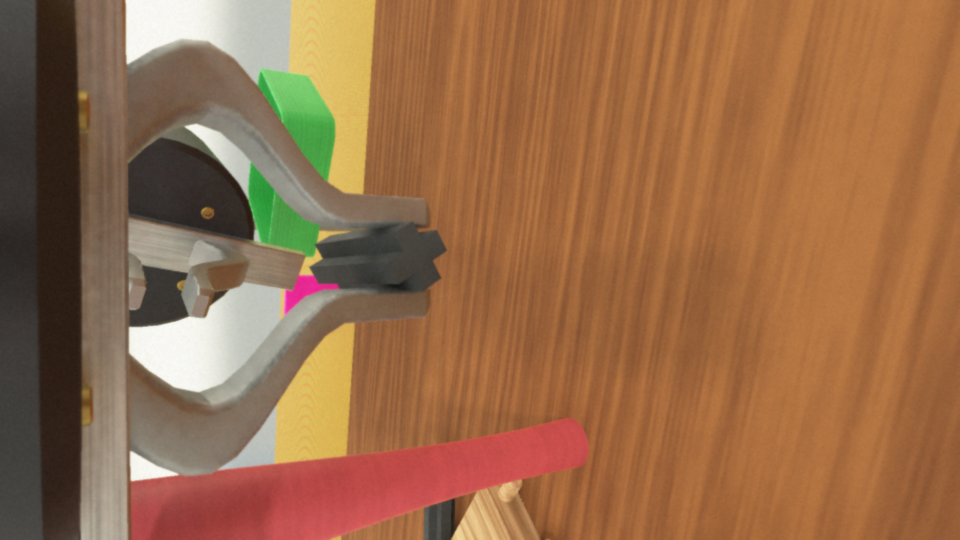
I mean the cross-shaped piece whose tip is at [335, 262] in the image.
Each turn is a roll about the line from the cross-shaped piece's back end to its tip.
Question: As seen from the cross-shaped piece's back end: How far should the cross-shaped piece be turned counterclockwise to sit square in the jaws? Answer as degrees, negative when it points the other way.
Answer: -29
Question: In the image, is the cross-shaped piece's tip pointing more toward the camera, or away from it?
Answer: away
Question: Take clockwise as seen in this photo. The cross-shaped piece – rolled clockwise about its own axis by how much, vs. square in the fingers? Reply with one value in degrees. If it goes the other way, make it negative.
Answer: -29
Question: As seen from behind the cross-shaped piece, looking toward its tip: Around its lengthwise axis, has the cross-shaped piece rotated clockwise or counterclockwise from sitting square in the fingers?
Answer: counterclockwise
